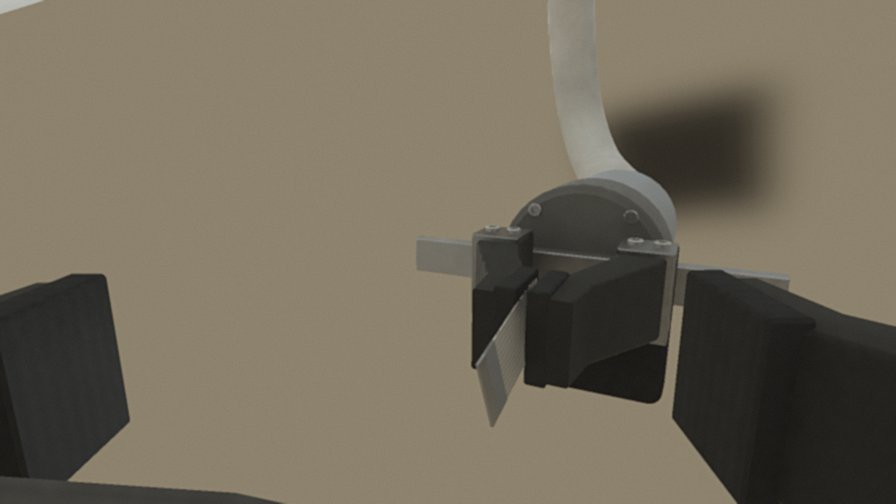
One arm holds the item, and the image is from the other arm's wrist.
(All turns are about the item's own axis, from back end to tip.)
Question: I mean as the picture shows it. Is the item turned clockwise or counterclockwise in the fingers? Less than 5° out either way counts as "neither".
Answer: Counterclockwise
